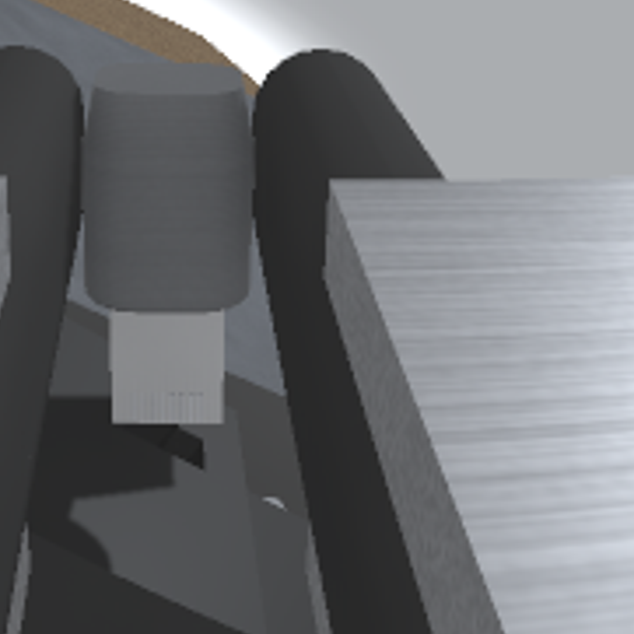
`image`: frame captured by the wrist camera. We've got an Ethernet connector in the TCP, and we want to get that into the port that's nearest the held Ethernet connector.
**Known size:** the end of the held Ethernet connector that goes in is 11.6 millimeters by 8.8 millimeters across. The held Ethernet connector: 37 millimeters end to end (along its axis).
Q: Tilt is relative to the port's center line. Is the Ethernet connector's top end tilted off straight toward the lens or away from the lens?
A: Toward the lens, 12 degrees.
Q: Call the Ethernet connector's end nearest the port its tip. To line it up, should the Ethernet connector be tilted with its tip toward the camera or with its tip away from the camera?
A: Tilt it 12° with its tip toward the camera.
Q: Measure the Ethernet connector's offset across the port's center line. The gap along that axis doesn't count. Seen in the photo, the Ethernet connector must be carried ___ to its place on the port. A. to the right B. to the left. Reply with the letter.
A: A
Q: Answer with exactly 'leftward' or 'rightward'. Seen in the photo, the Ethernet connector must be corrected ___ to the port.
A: rightward
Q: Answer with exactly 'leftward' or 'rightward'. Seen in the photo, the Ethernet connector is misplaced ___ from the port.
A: leftward
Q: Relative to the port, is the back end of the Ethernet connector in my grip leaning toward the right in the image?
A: No
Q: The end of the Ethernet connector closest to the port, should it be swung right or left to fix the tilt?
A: It should be swung left.
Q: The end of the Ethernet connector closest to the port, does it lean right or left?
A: It leans right.
